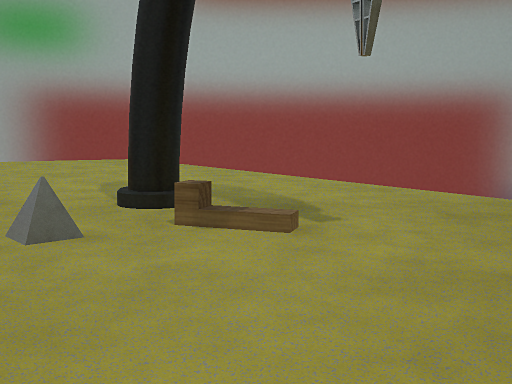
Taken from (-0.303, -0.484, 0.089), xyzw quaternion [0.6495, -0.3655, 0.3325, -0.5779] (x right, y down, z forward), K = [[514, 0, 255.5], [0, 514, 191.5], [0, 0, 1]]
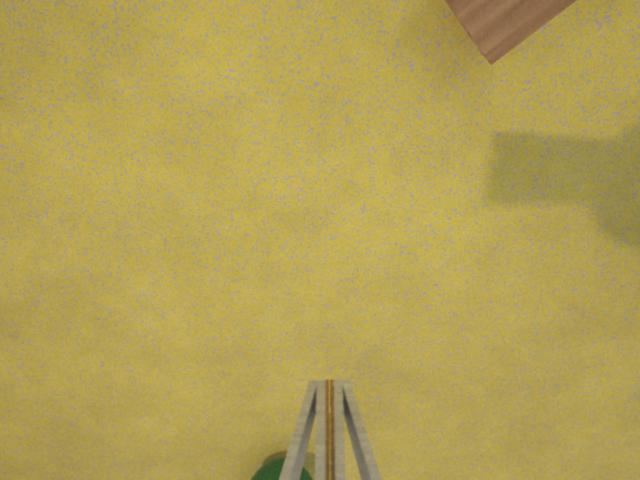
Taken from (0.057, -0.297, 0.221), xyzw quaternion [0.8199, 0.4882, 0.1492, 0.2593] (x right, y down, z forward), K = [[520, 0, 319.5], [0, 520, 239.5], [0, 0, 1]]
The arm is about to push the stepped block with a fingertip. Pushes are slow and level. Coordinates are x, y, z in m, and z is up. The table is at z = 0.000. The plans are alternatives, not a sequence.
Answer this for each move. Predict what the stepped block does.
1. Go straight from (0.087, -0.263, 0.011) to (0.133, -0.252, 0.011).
It slides, and turns counterclockwise by about 25° (seen from above).
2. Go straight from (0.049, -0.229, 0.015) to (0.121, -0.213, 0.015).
It slides, and turns counterclockwise by about 30° (seen from above).
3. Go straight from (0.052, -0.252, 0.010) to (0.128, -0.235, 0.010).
It slides, and turns counterclockwise by about 30° (seen from above).
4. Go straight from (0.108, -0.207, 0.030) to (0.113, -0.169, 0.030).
It slides along with almost no turn.
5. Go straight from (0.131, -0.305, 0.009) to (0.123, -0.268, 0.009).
It slides along with almost no turn.
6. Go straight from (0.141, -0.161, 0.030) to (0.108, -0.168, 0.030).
It slides, and turns counterclockwise by about 10° (seen from above).
